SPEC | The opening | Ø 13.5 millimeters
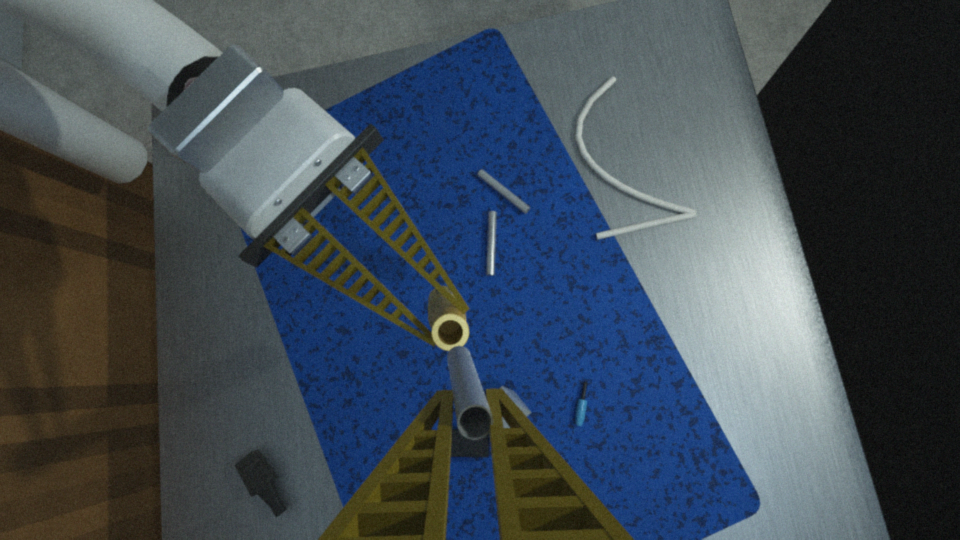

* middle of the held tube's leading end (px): (458, 357)
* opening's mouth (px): (450, 332)
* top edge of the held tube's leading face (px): (458, 345)
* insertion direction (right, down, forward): [-0.10, -0.07, 0.99]
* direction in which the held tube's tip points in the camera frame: [-0.10, -0.07, 0.99]
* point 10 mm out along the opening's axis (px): (451, 336)
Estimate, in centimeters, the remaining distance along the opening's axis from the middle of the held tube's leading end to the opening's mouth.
Can't tell exactly when looking along the axis: probably 6.1 to 8.9 cm. A side view would help.
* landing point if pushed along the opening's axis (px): (450, 326)
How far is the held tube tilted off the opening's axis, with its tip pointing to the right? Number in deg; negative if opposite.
0
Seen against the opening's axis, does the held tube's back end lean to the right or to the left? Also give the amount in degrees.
0°
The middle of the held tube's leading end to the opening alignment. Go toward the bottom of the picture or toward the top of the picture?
down
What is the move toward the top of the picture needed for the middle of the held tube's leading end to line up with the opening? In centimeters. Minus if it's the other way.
-0.3
